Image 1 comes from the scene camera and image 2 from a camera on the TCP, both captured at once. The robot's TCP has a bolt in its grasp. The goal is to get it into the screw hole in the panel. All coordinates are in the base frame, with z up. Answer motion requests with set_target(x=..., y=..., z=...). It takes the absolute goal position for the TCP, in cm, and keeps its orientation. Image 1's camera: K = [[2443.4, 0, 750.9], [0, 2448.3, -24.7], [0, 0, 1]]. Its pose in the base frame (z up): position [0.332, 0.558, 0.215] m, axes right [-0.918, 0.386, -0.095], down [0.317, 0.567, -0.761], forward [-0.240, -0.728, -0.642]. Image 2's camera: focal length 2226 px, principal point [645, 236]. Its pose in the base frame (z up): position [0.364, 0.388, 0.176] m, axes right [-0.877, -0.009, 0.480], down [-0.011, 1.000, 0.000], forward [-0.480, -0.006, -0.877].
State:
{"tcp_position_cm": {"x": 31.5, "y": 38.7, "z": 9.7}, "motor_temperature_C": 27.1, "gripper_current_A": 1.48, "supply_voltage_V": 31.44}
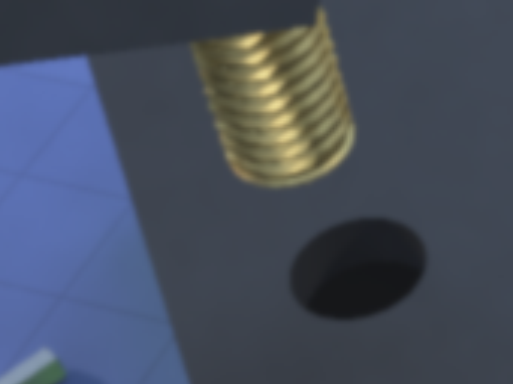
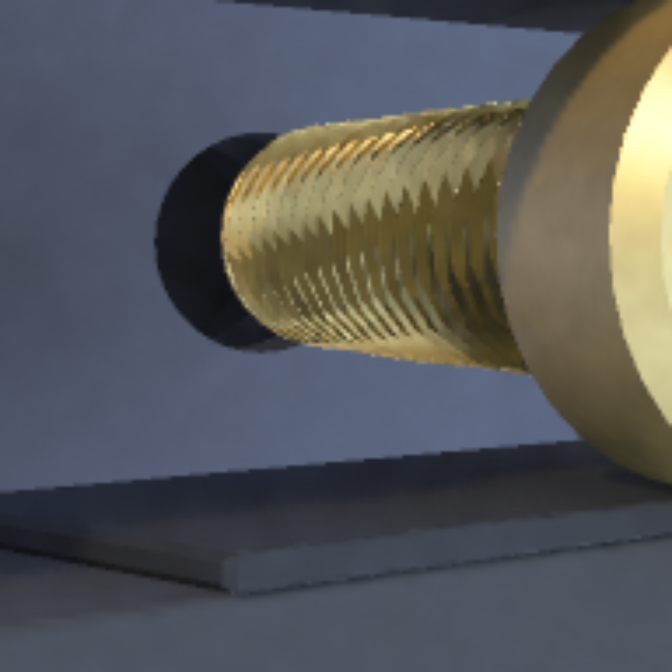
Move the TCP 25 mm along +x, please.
set_target(x=34.0, y=38.7, z=9.7)
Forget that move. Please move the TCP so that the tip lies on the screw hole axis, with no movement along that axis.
set_target(x=31.2, y=38.7, z=9.7)
